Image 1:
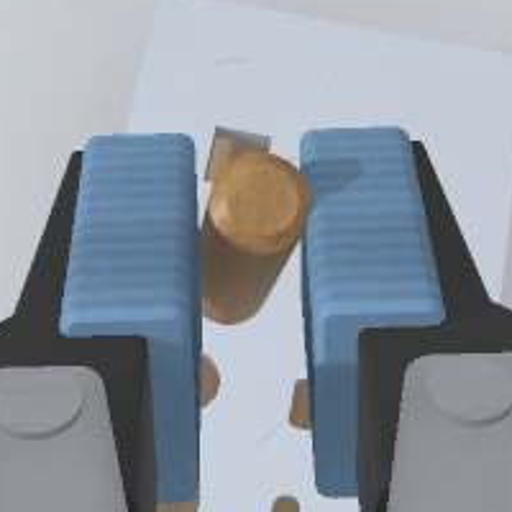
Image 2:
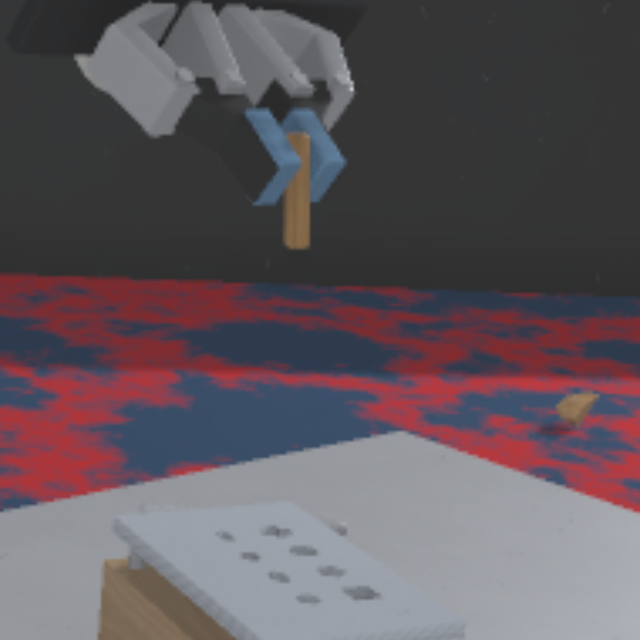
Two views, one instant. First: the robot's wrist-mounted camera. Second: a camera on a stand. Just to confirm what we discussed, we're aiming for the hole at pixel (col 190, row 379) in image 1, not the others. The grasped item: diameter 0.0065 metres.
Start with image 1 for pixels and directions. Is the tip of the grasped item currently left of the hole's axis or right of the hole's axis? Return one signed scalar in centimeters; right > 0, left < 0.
0.7
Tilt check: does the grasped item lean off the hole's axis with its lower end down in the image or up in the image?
Up
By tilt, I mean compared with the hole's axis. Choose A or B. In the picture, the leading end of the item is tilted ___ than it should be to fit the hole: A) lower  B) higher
B
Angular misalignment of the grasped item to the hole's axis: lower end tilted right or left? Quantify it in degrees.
5.7° left
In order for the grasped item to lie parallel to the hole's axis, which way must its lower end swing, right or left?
Right
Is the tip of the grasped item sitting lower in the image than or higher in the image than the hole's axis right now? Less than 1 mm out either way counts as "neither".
Lower
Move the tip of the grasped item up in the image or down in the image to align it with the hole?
Up
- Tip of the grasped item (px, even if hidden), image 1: [227, 285]
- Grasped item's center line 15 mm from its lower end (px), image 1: [243, 245]
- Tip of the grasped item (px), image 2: [297, 247]
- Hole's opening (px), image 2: [303, 551]
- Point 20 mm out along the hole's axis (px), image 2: [310, 478]
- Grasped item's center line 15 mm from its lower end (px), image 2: [297, 187]
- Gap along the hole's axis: 8.0 cm
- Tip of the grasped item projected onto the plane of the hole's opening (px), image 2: [267, 546]
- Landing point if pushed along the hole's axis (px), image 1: [240, 433]
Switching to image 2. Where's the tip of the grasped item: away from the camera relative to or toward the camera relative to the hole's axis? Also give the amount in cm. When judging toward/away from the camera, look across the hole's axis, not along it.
0.1 cm away
